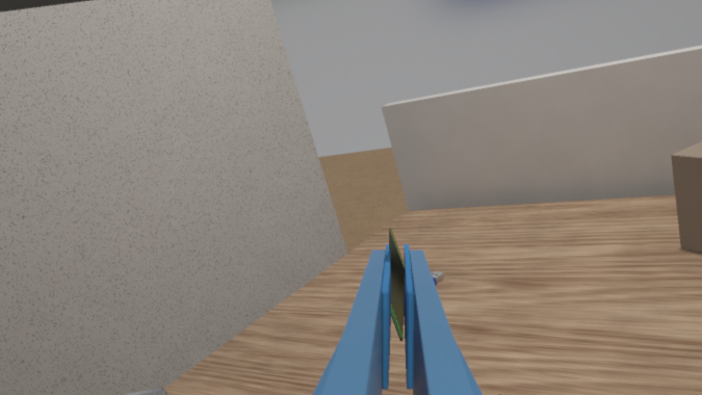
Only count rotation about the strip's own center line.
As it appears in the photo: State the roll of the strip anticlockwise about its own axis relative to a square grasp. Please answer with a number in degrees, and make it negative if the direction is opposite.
20
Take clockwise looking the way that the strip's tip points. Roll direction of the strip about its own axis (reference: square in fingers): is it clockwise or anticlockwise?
anticlockwise
